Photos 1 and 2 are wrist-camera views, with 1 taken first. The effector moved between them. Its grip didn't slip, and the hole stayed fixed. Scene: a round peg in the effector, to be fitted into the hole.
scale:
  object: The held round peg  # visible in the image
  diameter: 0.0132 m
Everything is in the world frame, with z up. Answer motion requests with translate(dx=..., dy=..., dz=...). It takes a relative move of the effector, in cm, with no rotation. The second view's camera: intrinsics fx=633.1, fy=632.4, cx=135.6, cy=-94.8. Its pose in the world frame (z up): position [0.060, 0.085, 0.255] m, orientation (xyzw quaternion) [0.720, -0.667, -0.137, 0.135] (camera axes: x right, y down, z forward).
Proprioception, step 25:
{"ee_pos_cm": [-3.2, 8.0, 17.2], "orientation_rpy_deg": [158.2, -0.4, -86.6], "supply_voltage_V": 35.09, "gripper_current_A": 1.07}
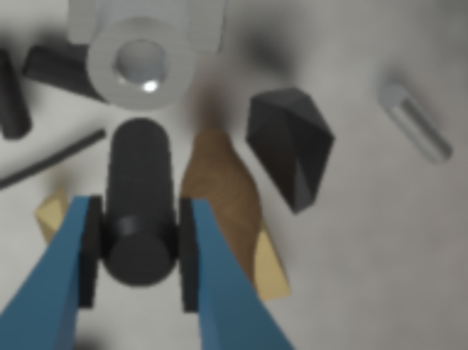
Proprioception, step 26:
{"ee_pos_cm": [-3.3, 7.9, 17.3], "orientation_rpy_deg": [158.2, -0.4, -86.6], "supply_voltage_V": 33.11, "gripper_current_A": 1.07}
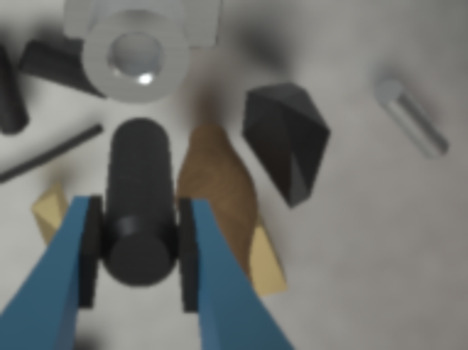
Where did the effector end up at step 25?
[-3.2, 8.0, 17.2]
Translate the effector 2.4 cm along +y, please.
translate(dx=0.0, dy=2.4, dz=0.0)
